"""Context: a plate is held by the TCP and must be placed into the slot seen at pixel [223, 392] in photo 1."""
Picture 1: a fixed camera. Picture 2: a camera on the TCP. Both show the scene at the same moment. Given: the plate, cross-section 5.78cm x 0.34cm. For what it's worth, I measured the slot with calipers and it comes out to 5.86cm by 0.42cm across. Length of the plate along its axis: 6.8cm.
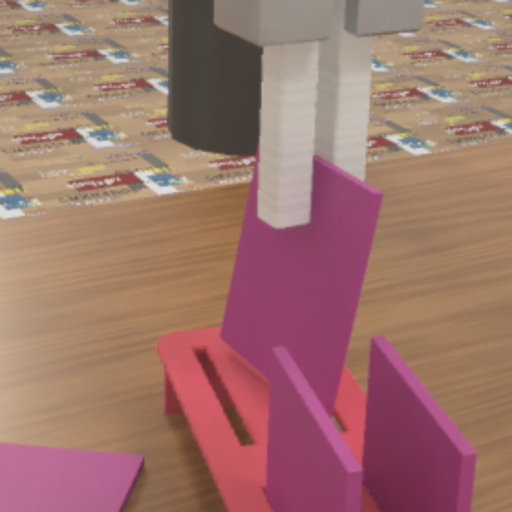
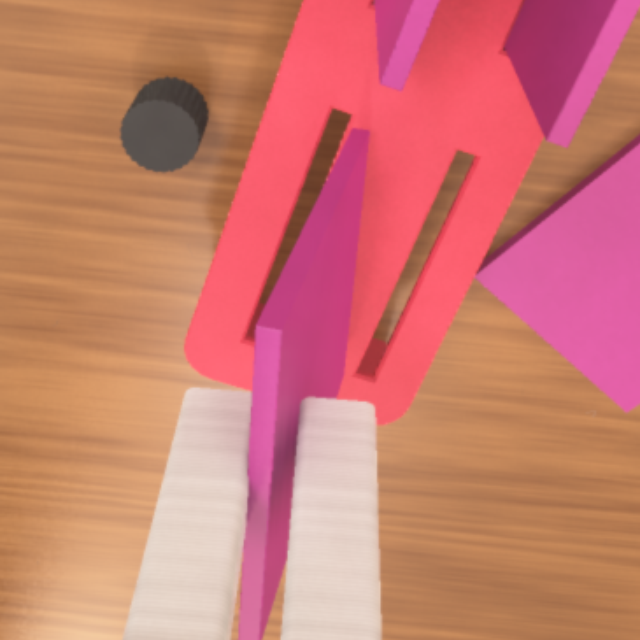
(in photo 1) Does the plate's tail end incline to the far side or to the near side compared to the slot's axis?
far side
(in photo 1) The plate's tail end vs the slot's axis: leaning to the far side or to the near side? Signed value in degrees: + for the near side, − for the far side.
-4.6
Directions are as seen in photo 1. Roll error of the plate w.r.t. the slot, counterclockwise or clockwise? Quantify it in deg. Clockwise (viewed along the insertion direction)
counterclockwise, 14.9°
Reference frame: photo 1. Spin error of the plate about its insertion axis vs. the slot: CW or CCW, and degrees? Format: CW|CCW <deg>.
CCW 14.9
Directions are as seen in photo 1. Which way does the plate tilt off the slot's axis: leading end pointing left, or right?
left
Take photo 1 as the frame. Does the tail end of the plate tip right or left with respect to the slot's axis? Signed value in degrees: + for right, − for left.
+9.2
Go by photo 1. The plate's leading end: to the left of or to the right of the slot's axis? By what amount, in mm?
right, 14 mm
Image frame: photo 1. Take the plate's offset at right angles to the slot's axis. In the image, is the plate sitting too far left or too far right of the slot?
Right
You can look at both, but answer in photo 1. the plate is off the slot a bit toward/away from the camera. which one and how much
away, 4 mm
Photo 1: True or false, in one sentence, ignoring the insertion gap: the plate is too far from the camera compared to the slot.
True, it is too far from the camera.
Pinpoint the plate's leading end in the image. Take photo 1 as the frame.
(272, 378)
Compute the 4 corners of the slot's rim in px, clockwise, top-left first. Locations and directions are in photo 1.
(193, 348), (206, 346), (256, 442), (241, 444)
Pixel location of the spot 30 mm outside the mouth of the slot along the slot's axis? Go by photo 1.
(225, 298)
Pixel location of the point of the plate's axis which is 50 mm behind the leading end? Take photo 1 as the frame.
(306, 218)
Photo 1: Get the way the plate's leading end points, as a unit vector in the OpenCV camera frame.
[-0.23, 0.94, 0.26]
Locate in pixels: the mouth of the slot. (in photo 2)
(412, 272)
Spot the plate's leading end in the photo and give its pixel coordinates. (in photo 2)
(348, 258)
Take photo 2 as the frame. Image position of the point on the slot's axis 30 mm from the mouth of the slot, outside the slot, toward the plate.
(421, 363)
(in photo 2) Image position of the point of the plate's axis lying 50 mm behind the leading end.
(288, 417)
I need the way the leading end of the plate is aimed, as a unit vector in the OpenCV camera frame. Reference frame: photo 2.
[0.21, -0.38, 0.90]
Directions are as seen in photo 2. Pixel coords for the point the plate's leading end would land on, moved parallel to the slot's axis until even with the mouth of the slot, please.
(348, 250)
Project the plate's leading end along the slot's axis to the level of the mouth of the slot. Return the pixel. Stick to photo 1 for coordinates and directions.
(271, 387)
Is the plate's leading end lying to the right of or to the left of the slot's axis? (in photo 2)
left
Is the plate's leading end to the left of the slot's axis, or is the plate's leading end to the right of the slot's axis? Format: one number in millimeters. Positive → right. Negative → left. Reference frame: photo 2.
-13
